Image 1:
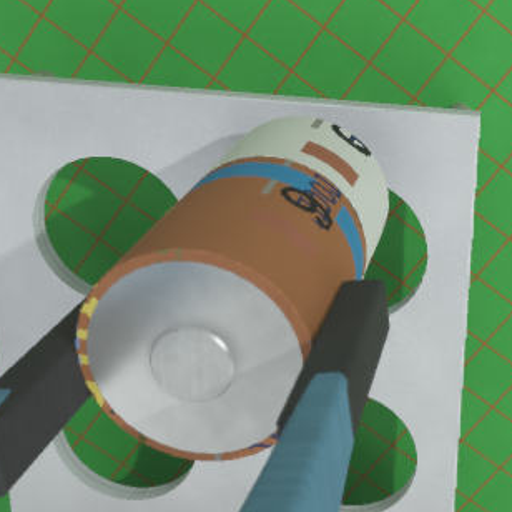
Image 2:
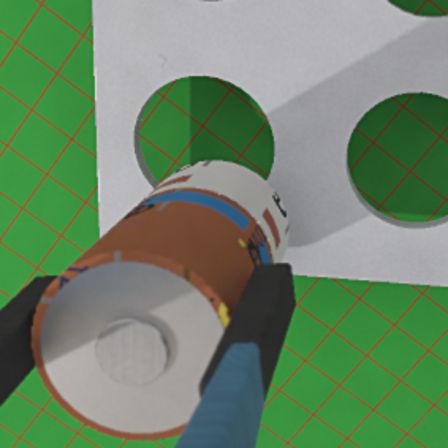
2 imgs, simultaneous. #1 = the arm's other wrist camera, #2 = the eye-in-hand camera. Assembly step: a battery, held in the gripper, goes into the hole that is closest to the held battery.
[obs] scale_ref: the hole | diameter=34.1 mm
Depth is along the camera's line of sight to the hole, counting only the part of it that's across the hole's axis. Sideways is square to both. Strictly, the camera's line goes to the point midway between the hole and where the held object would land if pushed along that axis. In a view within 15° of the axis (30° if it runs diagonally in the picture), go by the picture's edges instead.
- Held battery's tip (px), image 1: [305, 196]
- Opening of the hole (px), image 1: [348, 251]
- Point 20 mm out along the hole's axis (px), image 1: [328, 291]
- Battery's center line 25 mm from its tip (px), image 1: [269, 250]
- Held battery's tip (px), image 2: [218, 229]
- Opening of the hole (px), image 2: [204, 145]
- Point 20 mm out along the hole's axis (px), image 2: [181, 168]
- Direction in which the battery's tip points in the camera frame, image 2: [0.01, -0.25, 0.97]
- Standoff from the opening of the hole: 12.4 mm
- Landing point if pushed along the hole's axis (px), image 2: [229, 211]
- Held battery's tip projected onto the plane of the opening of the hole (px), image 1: [319, 176]
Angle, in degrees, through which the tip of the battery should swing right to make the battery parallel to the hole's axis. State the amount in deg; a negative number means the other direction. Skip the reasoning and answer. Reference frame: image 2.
1
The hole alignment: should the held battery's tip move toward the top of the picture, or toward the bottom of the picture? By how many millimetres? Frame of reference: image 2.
Up, 16.7 mm
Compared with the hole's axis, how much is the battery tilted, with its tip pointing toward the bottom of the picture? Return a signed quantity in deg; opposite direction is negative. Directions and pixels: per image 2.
2
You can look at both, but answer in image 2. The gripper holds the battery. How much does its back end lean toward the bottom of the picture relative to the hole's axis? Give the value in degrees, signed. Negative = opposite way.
-2
